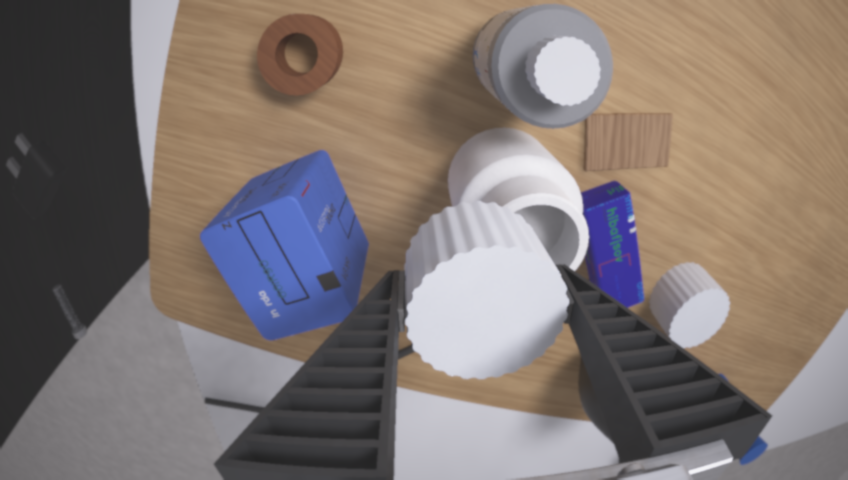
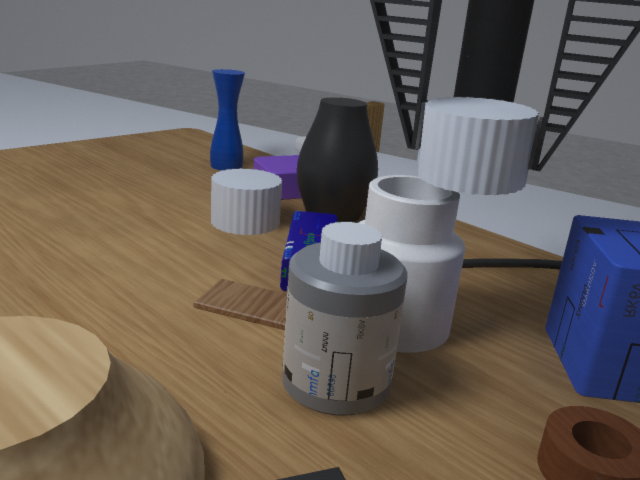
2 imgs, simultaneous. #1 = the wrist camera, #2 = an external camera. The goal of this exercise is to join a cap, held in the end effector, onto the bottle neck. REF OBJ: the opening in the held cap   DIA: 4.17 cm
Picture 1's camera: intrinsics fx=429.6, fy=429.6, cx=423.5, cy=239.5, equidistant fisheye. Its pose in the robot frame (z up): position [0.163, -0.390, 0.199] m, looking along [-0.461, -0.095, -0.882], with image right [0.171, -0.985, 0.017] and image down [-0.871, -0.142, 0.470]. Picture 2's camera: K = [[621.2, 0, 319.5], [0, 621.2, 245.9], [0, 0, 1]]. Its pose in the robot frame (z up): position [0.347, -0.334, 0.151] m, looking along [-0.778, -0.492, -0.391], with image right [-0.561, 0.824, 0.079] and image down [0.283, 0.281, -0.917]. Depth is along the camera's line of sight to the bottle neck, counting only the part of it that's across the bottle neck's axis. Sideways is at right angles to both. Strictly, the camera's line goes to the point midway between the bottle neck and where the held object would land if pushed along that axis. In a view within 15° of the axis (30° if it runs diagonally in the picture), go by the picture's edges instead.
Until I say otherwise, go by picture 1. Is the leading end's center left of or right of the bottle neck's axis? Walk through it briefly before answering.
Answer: Leading end at (473, 265), bottle neck at (535, 247)
Gap along the axis ≈ 9.1 mm
Pushed straight on, it lands at (470, 251)
Its miss has a component of 63.0 px left
Scale that way ≈ 2.83 px/mm
Offset = 63.0 / 2.83 = 22.3 mm
=> left
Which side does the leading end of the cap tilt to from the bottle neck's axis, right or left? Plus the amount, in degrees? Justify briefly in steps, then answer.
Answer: Leading end at (473, 265)
30 mm back along its center line: (489, 319)
If it were straight, that would be at (486, 322)
The difference has a component of 3.9 px right
At about 3.65 px/mm, that's 3.9 / 3.65 = 1.1 mm
Its tail end leans asin(1.1 / 30) = 2° that way, so its leading end points left
=> left, 2°
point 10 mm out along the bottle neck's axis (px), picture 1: (543, 261)
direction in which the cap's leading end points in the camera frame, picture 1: [-0.04, -0.44, 0.89]
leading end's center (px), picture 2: (470, 177)
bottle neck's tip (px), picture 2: (414, 187)
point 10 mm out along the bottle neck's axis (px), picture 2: (417, 166)
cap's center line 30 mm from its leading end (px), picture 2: (481, 107)
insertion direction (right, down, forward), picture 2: [-0.08, 0.92, 0.39]
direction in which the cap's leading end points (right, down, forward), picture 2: [-0.04, 0.91, 0.41]
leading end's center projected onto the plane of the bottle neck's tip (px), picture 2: (467, 197)
